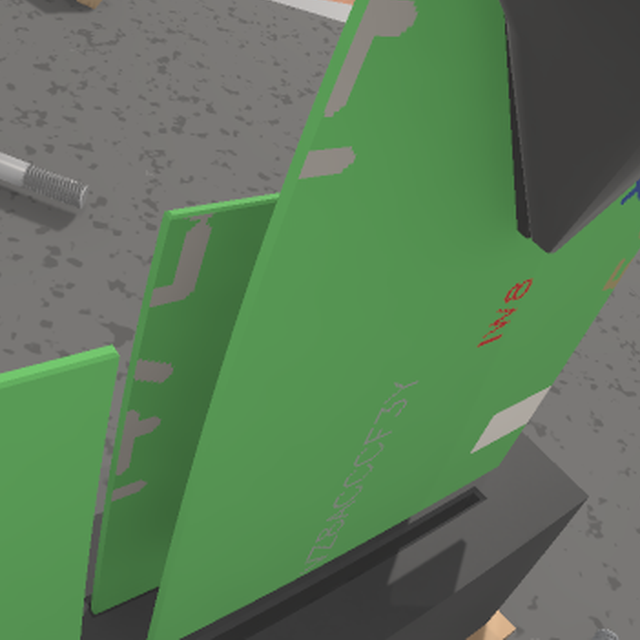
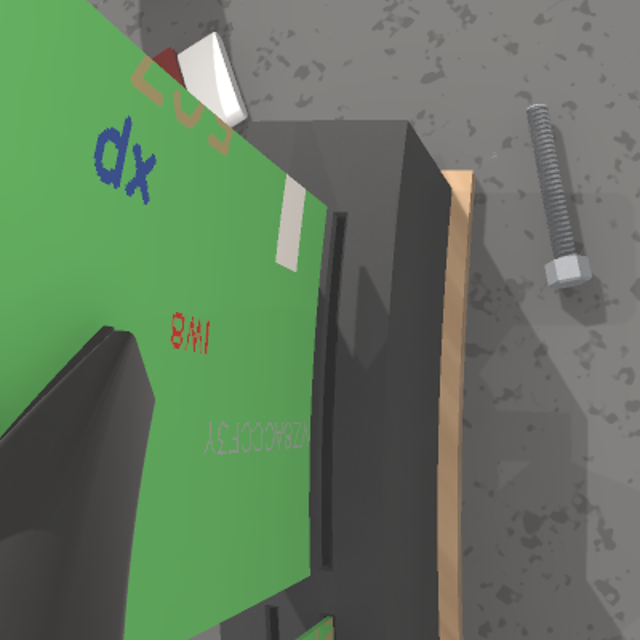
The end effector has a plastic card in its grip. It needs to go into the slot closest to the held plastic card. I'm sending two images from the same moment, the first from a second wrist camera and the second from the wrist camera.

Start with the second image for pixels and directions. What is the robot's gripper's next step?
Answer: It's lined up and straight, so slide it straight in.
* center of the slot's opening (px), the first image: (334, 578)
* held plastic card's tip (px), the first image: (348, 546)
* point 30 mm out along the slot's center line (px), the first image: (422, 415)
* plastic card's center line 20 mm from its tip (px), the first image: (409, 435)
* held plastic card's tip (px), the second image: (309, 390)
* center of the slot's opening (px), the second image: (326, 390)
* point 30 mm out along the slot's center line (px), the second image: (238, 382)
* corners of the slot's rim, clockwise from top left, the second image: (335, 220), (344, 221), (329, 562), (320, 561)
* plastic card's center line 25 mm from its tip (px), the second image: (230, 381)
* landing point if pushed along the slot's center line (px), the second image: (325, 391)
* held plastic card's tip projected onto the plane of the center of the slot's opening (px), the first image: (332, 577)
